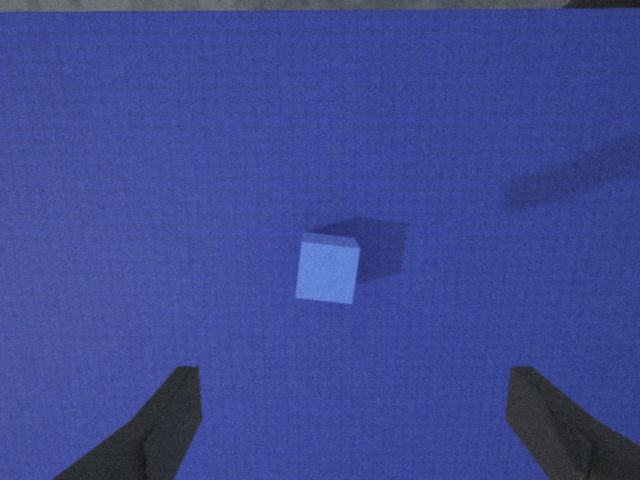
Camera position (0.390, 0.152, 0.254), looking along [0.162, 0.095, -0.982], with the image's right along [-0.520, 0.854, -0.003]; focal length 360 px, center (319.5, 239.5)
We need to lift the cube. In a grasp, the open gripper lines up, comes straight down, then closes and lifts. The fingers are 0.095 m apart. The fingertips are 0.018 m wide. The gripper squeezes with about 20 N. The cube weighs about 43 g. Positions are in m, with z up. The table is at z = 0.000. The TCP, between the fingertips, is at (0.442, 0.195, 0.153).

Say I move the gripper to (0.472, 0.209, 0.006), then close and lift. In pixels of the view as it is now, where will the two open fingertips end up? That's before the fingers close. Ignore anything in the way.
(264, 311) and (395, 311)

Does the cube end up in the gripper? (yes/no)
no

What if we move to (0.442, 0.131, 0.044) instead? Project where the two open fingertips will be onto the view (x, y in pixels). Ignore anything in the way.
(165, 230) and (326, 230)

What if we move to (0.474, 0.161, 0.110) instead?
(129, 351) and (348, 351)

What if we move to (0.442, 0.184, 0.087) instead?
(223, 299) and (419, 299)

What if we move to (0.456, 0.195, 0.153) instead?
(180, 426) and (480, 426)

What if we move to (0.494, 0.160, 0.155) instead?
(24, 470) and (322, 470)

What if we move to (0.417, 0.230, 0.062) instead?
(330, 289) and (502, 289)
